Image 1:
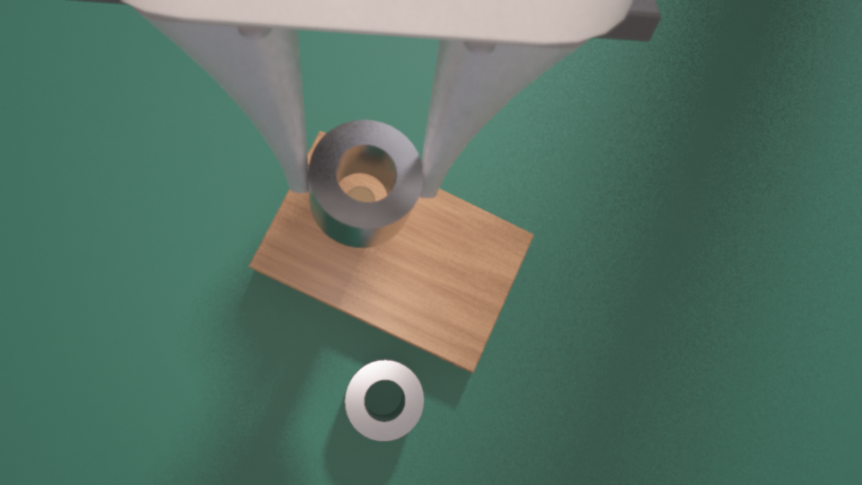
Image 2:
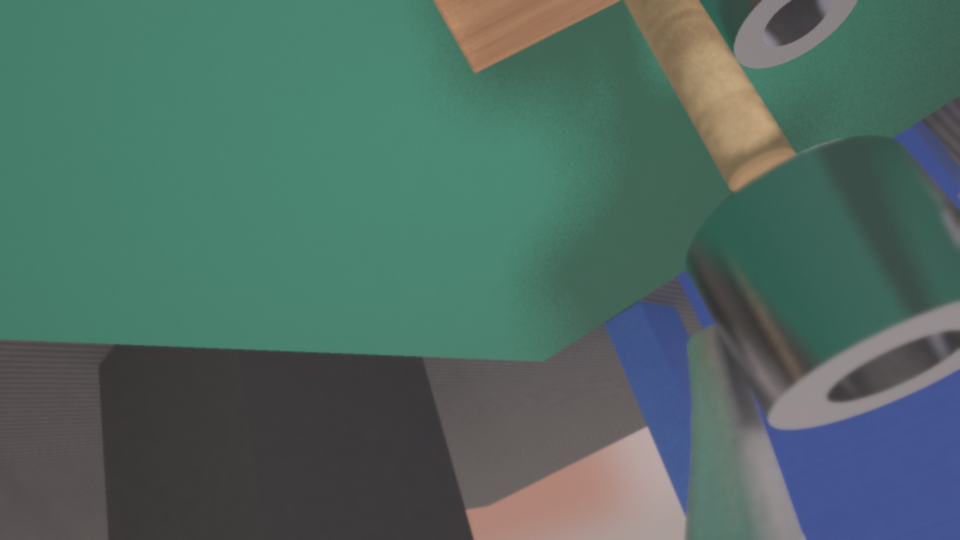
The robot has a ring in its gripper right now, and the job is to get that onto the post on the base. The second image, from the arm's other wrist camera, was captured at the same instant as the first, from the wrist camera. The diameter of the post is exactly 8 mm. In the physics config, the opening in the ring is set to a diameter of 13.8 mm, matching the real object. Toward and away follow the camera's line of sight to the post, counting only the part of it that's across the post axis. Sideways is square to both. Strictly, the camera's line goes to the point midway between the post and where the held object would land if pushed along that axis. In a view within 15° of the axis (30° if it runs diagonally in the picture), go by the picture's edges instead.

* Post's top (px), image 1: (360,200)
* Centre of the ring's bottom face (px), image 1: (360,198)
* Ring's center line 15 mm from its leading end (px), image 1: (365,179)
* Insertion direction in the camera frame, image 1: [-0.11, 0.14, 0.98]
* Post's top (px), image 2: (764,174)
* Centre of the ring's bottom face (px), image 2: (793,219)
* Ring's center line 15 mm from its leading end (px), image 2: (869,331)
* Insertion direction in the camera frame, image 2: [-0.29, -0.85, 0.44]
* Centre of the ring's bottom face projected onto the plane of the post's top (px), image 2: (767,176)
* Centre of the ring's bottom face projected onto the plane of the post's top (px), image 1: (360,203)
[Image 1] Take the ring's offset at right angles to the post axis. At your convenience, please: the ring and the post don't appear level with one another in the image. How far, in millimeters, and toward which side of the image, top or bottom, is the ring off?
Toward the bottom, 0.9 mm
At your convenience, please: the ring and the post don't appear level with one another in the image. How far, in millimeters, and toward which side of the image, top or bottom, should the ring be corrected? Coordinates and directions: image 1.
Toward the top, 0.9 mm
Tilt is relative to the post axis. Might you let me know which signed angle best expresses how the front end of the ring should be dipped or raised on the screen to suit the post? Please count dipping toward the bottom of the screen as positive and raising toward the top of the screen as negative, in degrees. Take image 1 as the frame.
-6°
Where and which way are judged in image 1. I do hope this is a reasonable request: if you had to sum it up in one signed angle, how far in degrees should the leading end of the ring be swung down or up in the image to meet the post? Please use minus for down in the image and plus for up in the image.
+6°
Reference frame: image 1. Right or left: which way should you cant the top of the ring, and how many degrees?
Left, 4 degrees
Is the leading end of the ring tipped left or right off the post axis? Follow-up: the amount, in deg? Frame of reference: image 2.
Left, 3°
